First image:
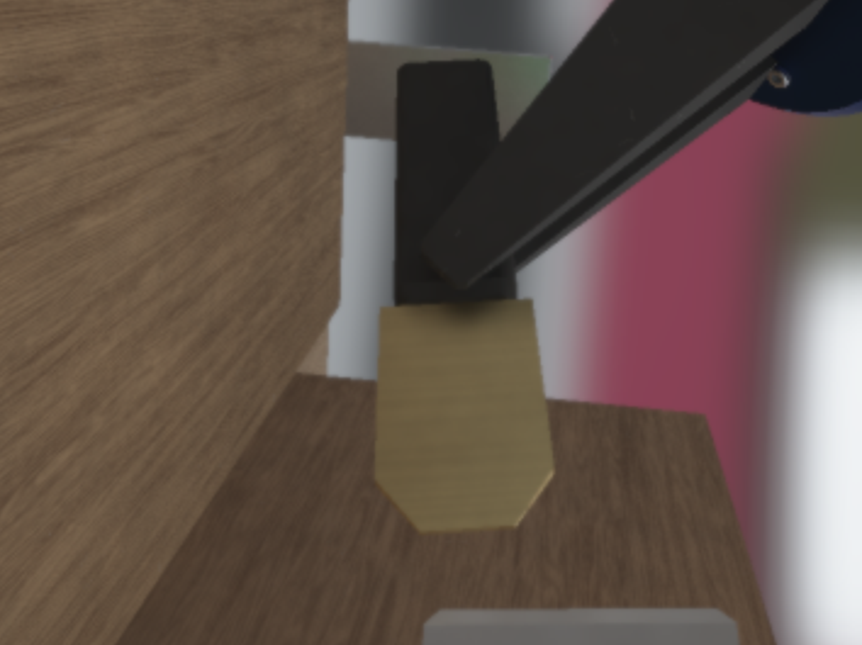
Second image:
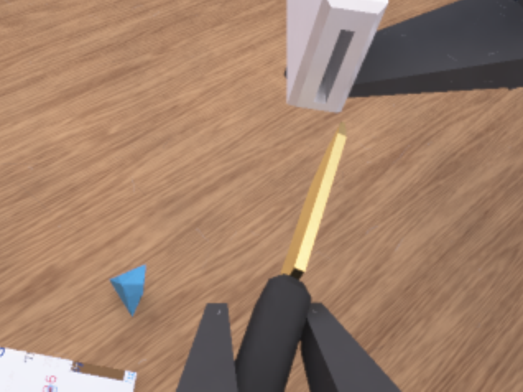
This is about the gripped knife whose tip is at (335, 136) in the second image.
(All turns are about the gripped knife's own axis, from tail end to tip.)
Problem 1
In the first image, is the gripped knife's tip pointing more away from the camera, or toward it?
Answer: Toward
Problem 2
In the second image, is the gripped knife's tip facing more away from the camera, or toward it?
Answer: Away
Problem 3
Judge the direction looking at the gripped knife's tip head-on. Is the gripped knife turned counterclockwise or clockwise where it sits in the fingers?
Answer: Counterclockwise
